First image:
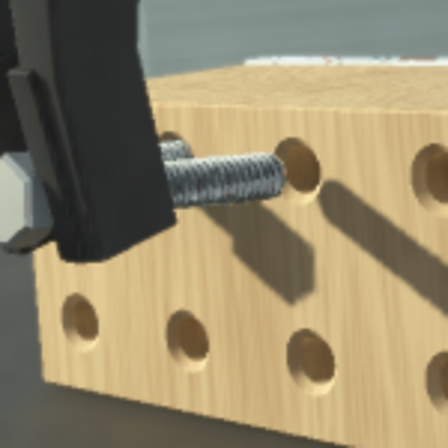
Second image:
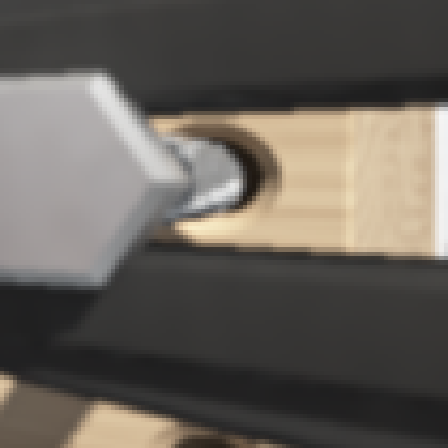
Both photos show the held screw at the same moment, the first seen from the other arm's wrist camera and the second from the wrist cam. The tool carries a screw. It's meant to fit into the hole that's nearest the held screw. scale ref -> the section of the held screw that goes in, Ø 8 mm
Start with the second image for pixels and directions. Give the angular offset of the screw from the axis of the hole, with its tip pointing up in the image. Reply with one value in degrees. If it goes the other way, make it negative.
-3

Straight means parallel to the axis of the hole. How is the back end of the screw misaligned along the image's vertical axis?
Tilted up

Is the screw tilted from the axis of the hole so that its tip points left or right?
left

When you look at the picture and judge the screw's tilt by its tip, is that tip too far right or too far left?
The tip is too far left.

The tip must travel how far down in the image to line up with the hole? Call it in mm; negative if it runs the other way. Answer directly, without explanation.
0.0

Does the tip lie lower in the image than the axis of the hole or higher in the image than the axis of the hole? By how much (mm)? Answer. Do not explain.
0.0 mm
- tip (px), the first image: (271, 175)
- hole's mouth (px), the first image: (296, 170)
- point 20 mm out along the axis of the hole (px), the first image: (209, 188)
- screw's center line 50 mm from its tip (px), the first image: (25, 199)
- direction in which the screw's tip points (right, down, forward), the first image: [0.81, -0.03, 0.58]
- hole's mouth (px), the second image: (207, 178)
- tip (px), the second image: (191, 180)
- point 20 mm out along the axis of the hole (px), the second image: (147, 187)
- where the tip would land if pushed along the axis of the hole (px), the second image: (207, 177)
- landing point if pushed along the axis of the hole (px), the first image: (296, 170)

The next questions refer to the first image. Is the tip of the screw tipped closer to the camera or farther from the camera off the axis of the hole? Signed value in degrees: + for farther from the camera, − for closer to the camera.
-2
